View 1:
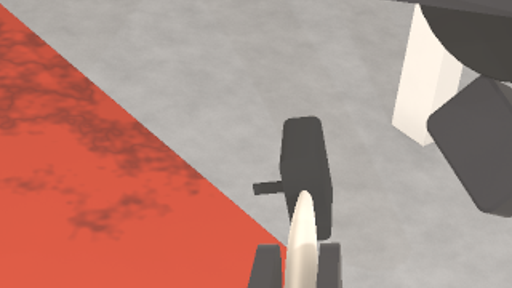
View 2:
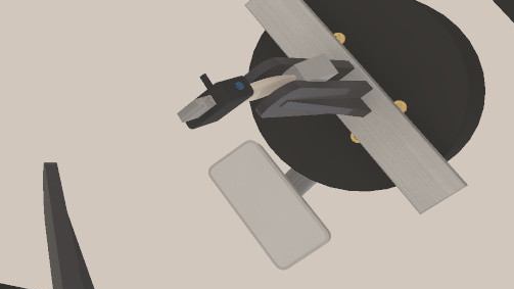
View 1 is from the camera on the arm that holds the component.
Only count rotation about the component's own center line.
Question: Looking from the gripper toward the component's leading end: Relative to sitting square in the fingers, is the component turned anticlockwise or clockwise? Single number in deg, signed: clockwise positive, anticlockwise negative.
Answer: -5.6
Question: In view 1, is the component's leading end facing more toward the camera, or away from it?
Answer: Away
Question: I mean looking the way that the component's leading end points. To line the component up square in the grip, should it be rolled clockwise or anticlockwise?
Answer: Clockwise
